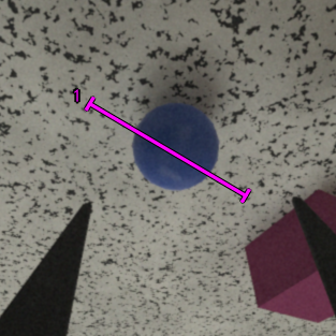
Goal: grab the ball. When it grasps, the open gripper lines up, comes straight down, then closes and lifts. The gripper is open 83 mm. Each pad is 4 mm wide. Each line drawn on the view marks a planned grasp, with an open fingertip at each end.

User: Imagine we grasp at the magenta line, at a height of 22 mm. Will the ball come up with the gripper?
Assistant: Yes
